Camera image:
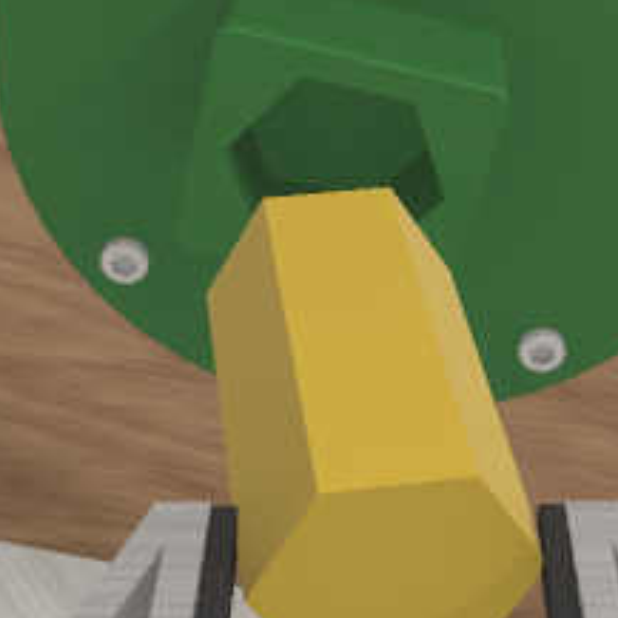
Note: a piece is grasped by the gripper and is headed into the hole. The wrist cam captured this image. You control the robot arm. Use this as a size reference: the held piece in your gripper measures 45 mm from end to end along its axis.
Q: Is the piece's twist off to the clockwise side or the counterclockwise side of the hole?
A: counterclockwise
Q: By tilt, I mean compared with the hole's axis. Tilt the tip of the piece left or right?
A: Right
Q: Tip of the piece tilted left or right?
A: Left
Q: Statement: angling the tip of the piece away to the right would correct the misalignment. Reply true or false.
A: true
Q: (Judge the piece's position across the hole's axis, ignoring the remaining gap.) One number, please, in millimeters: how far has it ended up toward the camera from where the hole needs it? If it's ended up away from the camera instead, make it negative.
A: +1.5 mm
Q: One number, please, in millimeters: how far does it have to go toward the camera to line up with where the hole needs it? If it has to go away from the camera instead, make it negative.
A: -1.5 mm
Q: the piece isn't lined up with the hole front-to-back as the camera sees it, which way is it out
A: forward, toward the camera
